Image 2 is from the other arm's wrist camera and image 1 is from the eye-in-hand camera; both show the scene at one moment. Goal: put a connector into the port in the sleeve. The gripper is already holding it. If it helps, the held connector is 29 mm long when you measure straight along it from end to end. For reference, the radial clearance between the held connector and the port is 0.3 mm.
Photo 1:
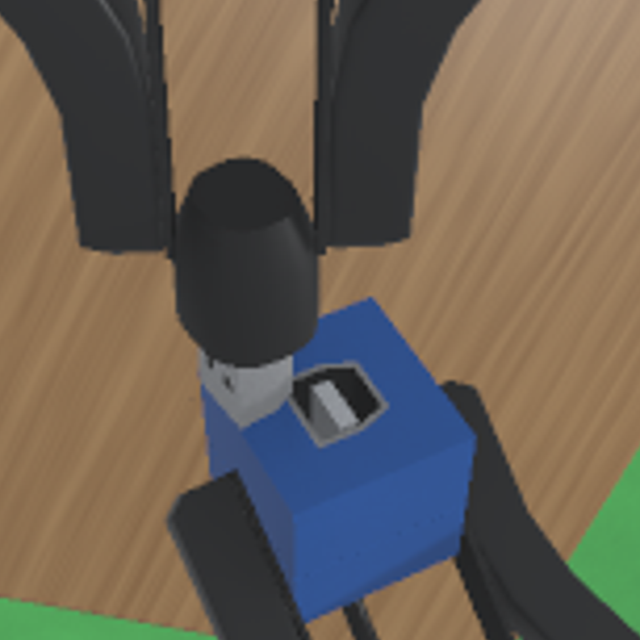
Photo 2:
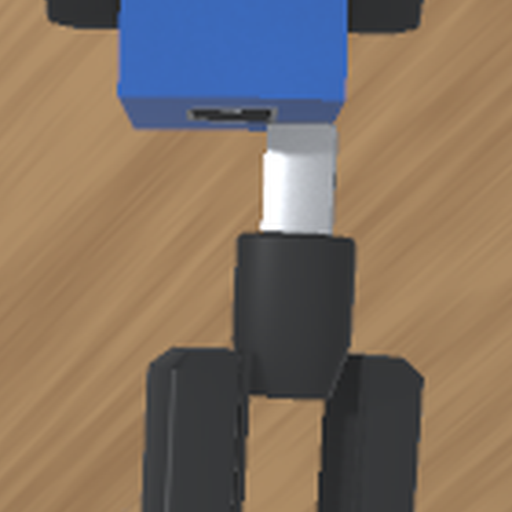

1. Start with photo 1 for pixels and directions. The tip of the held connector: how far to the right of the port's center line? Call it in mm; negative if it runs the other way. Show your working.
Tip at (249, 392), port at (335, 399)
Gap along the axis ≈ 0.3 mm
Pushed straight in, it lands at (249, 393)
Its miss has a component of 85.8 px left
Scale that way ≈ 9.3 px/mm
Offset = 85.8 / 9.3 = 9.2 mm
Final answer: -9.2
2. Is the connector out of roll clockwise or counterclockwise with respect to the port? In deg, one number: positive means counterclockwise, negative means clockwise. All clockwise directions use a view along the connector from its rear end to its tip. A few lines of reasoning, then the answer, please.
Across its tip, its midline runs from (220, 406) to (277, 377)
Matched to the port, that would run from (218, 404) to (279, 380)
So it's rolled about 6° counterclockwise
Final answer: +6
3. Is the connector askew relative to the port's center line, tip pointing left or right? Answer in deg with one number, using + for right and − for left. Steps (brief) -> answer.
Tip at (249, 392)
20 mm back along its center line: (245, 262)
If it were straight, that would be at (240, 267)
The difference has a component of 5.0 px right
At about 10.34 px/mm, that's 5.0 / 10.34 = 0.5 mm
Its rear end leans asin(0.5 / 20) = 1° that way, so its tip points left
Final answer: -1
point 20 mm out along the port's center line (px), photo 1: (336, 274)
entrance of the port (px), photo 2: (231, 115)
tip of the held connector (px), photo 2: (303, 126)
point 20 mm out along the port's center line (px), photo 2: (227, 305)
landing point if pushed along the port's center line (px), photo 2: (303, 124)
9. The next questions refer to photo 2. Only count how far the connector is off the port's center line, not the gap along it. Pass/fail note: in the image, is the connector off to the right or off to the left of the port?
Off to the right
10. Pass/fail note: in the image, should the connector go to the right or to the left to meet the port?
To the left
